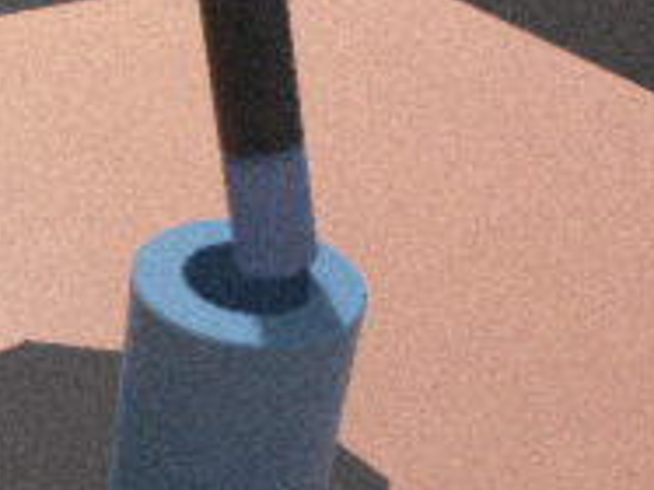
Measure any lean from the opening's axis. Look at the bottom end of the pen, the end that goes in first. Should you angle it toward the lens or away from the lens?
away
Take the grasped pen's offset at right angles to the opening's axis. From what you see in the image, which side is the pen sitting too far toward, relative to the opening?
The right
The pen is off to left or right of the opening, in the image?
Right
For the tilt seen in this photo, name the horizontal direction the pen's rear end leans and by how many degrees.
Left, 16°
